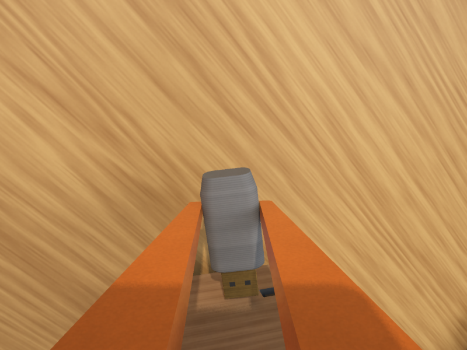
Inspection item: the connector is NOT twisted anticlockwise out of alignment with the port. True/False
True
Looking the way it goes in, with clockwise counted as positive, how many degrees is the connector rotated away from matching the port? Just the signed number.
+14
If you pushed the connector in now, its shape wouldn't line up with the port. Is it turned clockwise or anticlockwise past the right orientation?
It's turned clockwise past it.
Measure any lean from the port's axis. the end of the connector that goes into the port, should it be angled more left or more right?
left
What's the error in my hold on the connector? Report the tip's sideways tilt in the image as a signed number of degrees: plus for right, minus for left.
6°
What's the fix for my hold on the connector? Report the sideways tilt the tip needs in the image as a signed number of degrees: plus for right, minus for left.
-6°
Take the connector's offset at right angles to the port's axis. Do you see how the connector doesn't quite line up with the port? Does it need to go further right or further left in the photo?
It needs to go further right.
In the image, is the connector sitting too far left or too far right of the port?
Left
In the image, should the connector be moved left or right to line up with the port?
Right
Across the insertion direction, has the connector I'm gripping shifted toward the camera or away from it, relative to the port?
It has shifted toward the camera.
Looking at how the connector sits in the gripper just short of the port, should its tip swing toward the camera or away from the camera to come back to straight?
Its tip should swing 2° toward the camera.
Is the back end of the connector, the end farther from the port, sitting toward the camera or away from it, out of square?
Toward the camera
